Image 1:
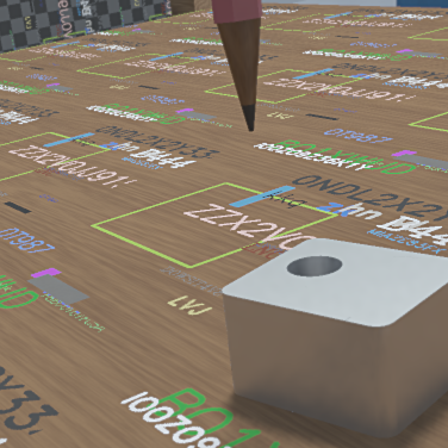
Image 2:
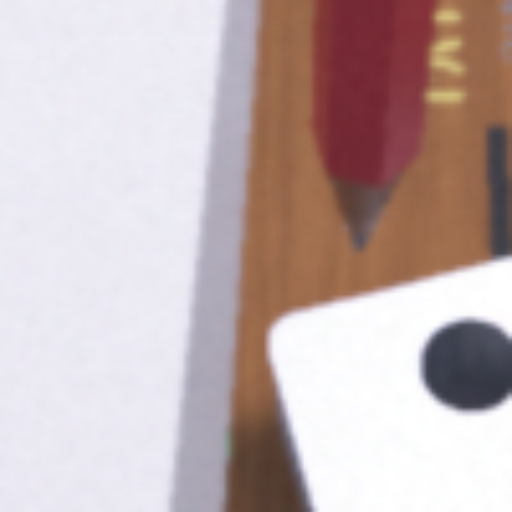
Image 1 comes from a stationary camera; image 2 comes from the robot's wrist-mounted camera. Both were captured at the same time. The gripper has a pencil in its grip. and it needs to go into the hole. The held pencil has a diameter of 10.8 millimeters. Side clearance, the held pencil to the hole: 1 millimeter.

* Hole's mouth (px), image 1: [314, 266]
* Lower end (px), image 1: [251, 131]
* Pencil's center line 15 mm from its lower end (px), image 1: [243, 59]
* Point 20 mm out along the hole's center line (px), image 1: [307, 182]
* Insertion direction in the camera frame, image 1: [0.14, 0.92, 0.37]
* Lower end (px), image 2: [358, 246]
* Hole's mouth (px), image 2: [471, 365]
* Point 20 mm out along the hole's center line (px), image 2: [479, 305]
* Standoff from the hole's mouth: 34.7 mm
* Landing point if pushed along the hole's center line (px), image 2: [358, 358]
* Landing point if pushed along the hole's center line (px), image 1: [266, 282]
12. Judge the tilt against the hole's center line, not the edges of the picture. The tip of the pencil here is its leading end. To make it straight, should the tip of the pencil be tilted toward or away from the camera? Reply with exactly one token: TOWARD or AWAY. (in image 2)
AWAY
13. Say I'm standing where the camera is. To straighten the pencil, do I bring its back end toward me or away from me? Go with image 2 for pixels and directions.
Toward
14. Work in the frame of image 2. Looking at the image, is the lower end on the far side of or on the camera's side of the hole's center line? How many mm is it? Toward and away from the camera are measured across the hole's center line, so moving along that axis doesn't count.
0.1 mm to the far side
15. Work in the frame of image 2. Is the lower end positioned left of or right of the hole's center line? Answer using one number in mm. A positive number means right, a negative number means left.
-13.0
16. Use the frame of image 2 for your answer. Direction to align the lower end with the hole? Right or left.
Right
